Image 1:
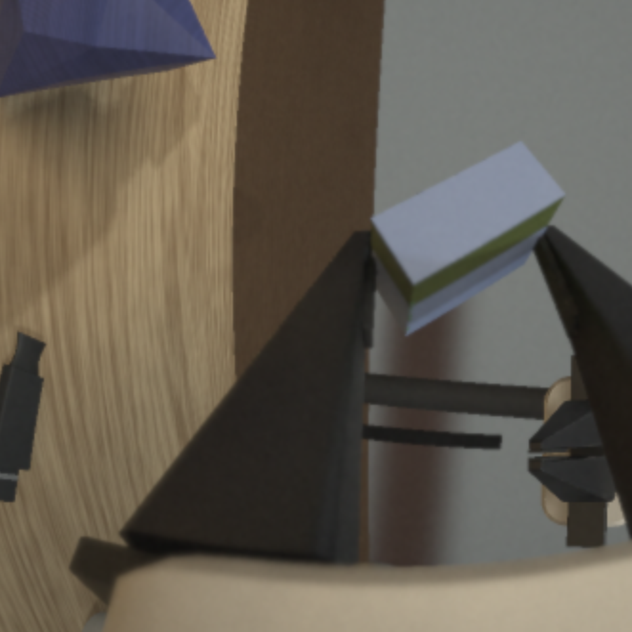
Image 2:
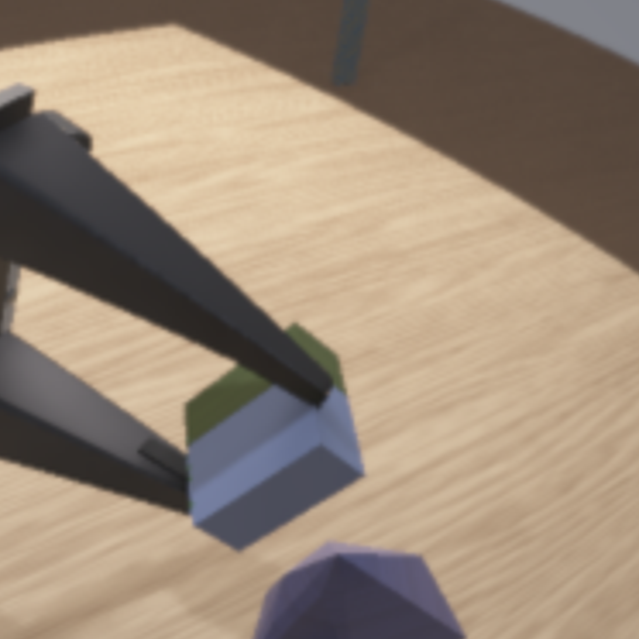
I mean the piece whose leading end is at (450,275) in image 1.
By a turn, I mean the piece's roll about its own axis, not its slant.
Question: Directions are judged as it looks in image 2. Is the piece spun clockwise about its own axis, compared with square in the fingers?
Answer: Yes

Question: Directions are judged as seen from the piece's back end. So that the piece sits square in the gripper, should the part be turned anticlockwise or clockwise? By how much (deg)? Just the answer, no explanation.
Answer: Clockwise, 30°
